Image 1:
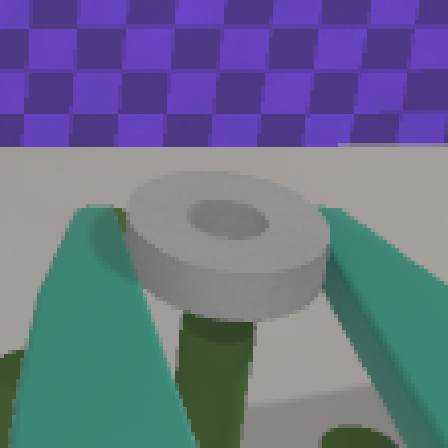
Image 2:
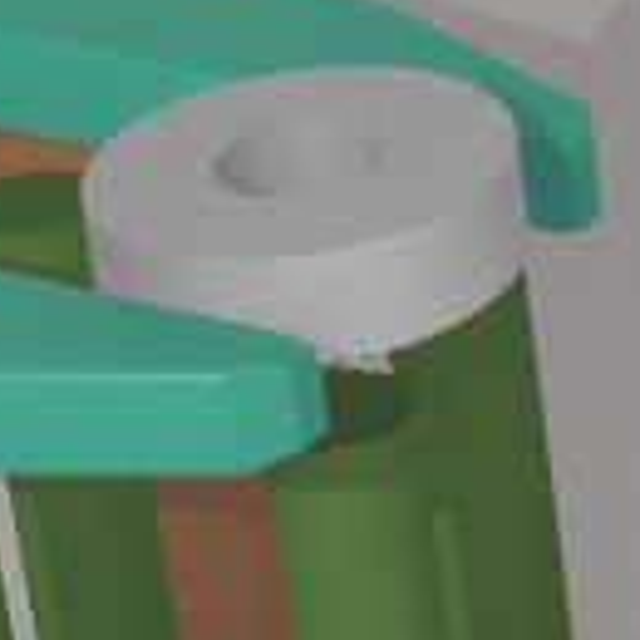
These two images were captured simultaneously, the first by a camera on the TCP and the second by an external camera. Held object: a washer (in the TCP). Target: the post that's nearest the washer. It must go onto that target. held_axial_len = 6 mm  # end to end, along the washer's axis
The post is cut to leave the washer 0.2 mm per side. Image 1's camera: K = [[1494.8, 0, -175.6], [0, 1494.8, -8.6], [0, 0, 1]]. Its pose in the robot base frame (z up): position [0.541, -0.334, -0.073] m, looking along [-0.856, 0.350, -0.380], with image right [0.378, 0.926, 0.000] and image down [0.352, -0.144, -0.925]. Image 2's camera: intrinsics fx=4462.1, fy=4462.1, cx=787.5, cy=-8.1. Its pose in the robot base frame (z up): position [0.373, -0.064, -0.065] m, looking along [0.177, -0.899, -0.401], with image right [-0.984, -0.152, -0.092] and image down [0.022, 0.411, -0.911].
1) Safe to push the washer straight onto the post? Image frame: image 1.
Yes. It's lined up and straight, so push it straight on.
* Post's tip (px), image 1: (218, 322)
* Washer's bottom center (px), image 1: (221, 266)
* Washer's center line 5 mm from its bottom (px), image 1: (226, 225)
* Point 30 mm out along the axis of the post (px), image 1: (248, 69)
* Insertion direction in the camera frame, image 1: [0.00, 0.92, 0.38]
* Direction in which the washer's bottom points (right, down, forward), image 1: [0.00, 0.92, 0.38]
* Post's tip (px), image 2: (335, 409)
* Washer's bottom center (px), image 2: (315, 268)
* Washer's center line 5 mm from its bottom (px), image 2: (301, 173)
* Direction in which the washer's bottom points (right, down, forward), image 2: [0.09, 0.91, 0.40]
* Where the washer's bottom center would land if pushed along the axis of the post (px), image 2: (336, 403)
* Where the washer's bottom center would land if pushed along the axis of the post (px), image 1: (214, 324)
